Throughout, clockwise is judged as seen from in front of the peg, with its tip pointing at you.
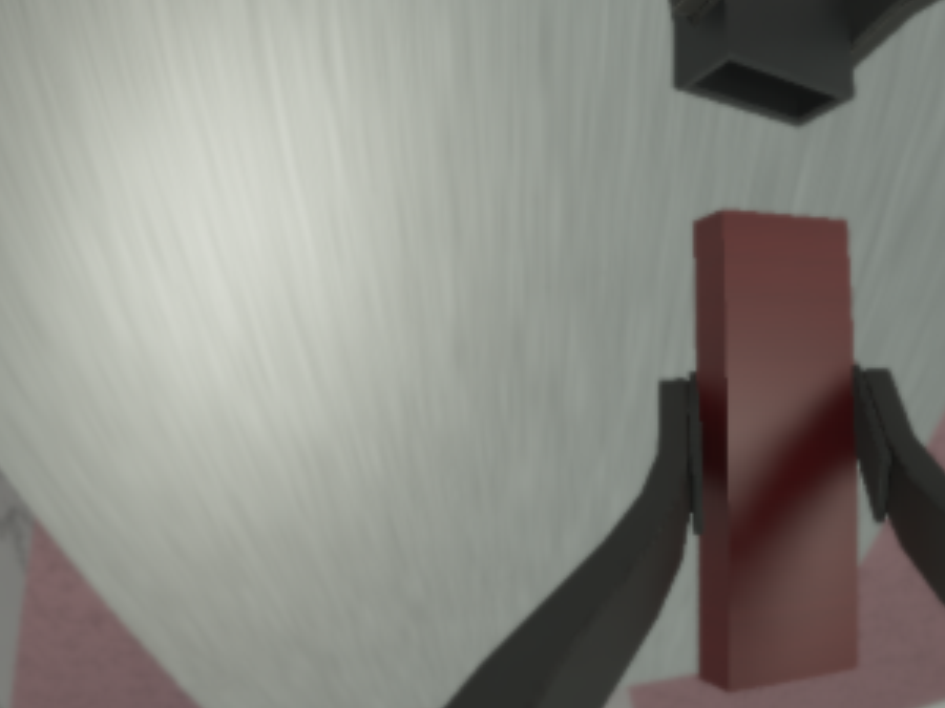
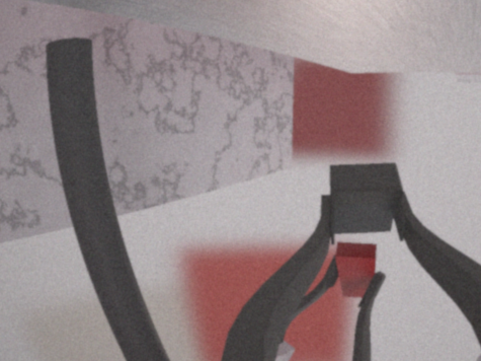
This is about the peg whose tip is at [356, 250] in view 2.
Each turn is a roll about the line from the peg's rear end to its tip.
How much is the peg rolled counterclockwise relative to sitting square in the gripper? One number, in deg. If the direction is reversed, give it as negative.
27
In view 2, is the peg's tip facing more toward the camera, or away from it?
toward
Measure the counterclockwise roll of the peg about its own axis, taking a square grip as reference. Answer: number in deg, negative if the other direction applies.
27
